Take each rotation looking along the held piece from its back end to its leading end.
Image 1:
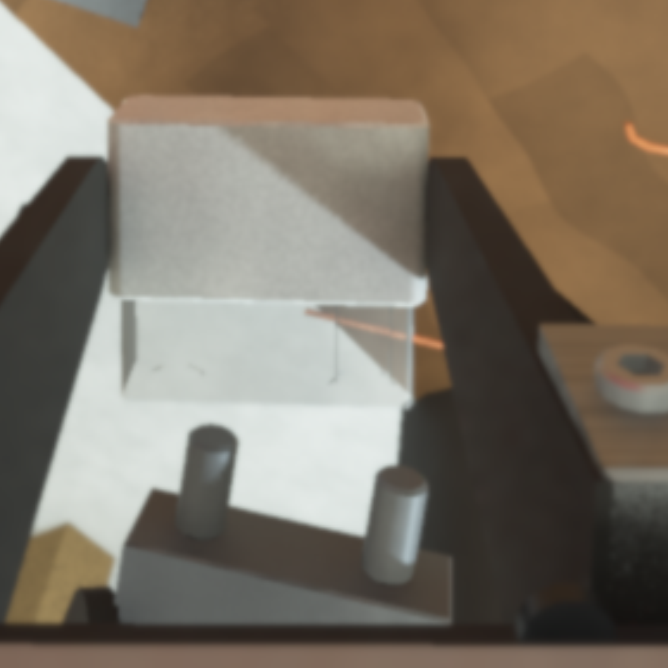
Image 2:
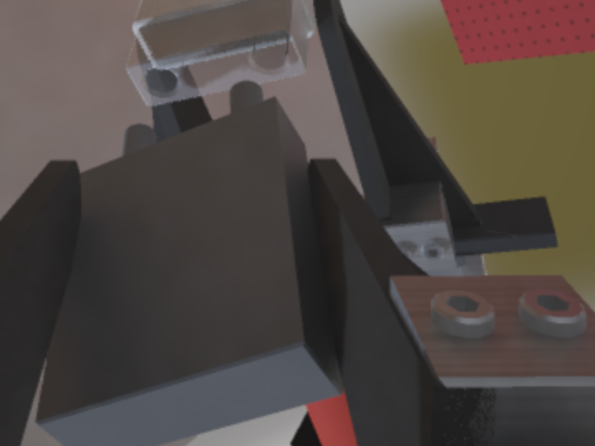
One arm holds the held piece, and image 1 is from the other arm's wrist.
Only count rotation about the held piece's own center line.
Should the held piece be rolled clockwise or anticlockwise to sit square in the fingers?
clockwise
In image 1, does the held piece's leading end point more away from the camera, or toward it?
toward
